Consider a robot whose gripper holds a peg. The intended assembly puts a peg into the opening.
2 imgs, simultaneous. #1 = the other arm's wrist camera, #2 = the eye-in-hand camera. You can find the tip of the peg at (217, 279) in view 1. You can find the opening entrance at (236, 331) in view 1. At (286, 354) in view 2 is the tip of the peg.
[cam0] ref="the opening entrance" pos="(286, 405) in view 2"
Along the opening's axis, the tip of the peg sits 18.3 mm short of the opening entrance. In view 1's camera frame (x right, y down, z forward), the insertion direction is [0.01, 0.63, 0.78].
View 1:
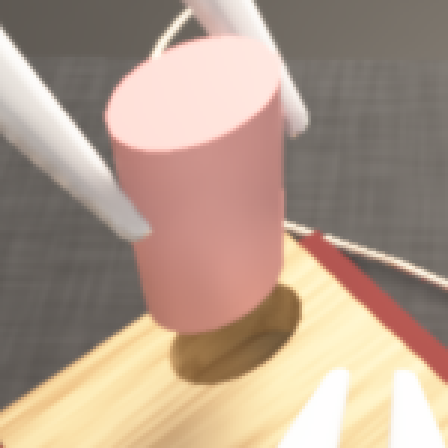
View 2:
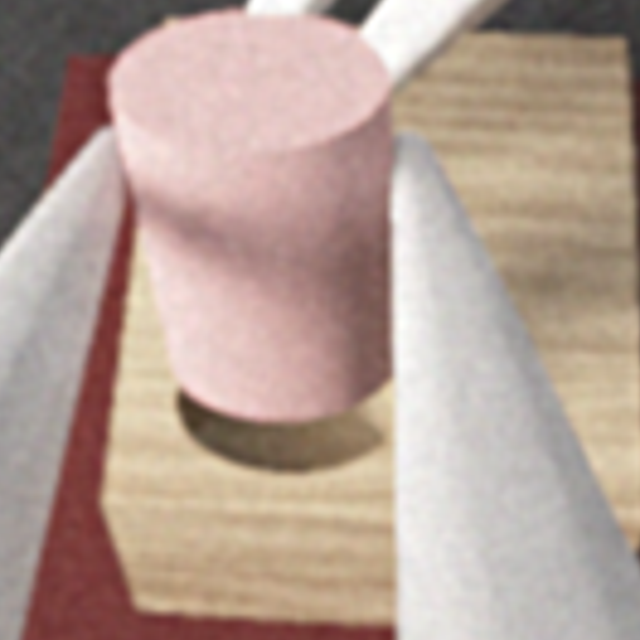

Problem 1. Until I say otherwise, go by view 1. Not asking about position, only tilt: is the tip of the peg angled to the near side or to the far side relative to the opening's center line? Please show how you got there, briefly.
If it were straight, the peg would be seen about 37° from end-on
It's seen about 33° from end-on
Its upper end leans 37 - 33 = 4° to the near side, so its tip points to the far side
So: Far side
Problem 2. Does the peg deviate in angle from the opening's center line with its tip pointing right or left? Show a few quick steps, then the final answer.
Tip at (217, 279)
50 mm back along its center line: (197, 107)
If it were straight, that would be at (164, 96)
The difference has a component of 29.3 px right
At about 6.44 px/mm, that's 29.3 / 6.44 = 4.5 mm
Its upper end leans asin(4.5 / 50) = 5° that way, so its tip points left
So: Left
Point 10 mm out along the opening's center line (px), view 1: (229, 304)
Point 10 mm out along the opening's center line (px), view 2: (284, 374)
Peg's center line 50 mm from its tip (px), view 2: (252, 102)
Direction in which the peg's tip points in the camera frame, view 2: [0.05, 0.74, 0.67]
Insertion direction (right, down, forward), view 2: [0.00, 0.67, 0.75]
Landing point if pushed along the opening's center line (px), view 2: (290, 412)
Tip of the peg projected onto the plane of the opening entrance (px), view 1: (232, 329)
